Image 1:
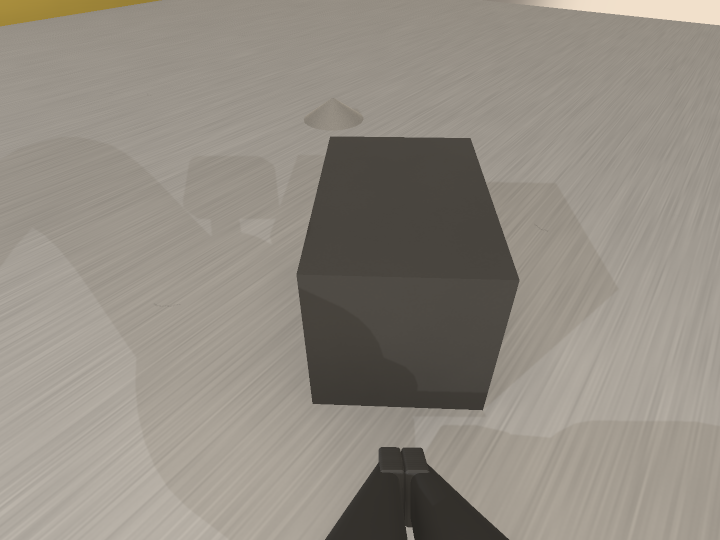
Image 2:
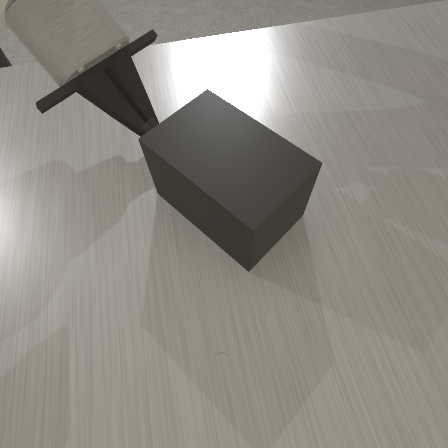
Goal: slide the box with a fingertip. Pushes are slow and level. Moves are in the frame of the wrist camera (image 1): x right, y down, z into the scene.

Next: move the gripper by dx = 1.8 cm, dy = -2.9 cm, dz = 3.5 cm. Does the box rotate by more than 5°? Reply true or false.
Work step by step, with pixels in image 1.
The push goes from (400, 472) to (441, 351).
In image 1, it goes mostly up.
The center of mass is at (398, 259). Projected to the push's height, it's at (396, 290).
The push's line passes right of the center of mass.
Pushing up, right of the center of mass, turns it counterclockwise.
Answer: true

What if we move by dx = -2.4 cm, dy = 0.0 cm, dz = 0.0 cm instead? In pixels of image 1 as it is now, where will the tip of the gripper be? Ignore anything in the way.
(318, 472)

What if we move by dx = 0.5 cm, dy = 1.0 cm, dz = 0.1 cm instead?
(418, 503)

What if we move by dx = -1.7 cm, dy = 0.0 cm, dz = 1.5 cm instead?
(345, 451)
